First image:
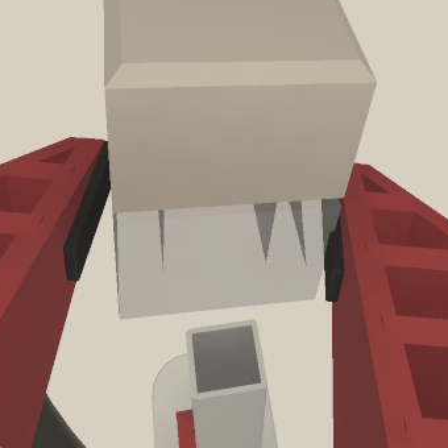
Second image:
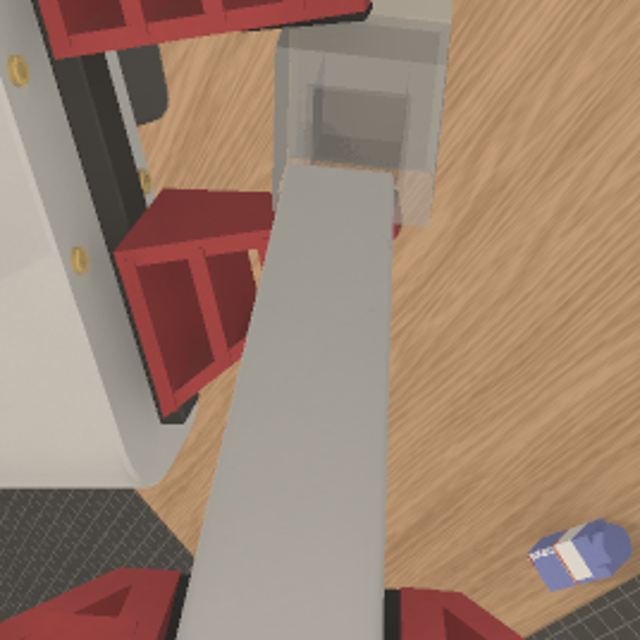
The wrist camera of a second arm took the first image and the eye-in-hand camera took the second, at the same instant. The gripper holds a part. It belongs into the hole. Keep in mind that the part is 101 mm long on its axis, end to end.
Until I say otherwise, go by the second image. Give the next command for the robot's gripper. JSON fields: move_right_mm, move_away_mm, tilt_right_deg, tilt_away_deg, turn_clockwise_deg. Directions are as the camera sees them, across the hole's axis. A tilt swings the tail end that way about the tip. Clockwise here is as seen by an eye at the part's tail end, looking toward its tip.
{"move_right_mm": 0.3, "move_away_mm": 5.7, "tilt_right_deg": -2, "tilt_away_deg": 5, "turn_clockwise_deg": 0}
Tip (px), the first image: [225, 357]
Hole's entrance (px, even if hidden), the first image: [209, 231]
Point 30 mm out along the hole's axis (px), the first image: [200, 331]
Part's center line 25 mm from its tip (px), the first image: [226, 406]
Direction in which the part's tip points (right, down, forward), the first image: [0.06, -0.70, -0.72]
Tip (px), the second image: [337, 221]
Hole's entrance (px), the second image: [356, 141]
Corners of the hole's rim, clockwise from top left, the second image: [313, 90], [405, 101], [396, 189], [309, 179]
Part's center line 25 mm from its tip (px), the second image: [328, 296]
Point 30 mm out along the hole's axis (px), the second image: [339, 220]
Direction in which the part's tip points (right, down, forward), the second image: [0.01, -0.60, 0.80]
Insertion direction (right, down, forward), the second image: [0.06, -0.66, 0.75]
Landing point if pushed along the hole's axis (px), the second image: [361, 107]
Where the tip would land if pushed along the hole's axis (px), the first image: [244, 226]
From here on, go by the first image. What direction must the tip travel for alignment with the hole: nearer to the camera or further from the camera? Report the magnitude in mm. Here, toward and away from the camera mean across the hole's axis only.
2 mm nearer
